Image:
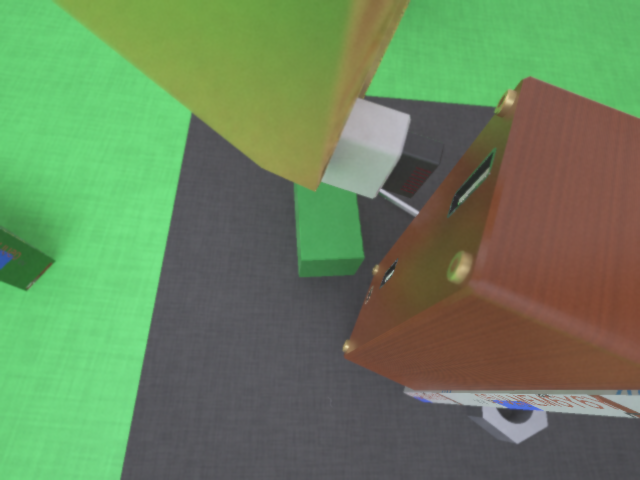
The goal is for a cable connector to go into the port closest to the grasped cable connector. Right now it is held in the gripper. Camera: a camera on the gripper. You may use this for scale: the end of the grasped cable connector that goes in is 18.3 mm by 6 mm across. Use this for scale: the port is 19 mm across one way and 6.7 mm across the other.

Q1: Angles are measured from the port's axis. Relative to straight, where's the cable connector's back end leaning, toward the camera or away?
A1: It's leaning toward the camera.

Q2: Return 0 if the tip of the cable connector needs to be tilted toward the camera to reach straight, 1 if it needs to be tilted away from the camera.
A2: 0

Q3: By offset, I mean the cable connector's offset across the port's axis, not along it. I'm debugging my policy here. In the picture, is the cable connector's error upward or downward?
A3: Downward

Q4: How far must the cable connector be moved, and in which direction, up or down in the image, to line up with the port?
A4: 1 mm up

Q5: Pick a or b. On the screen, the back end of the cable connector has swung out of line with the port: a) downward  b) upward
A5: a

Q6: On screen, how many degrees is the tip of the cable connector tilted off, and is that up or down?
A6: 4°, up

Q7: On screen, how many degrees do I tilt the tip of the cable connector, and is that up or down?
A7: 4°, down

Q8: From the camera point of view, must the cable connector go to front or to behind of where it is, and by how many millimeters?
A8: To front, 2 mm

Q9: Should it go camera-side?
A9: Yes.

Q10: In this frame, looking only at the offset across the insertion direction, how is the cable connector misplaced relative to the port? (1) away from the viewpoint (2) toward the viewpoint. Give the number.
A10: 1
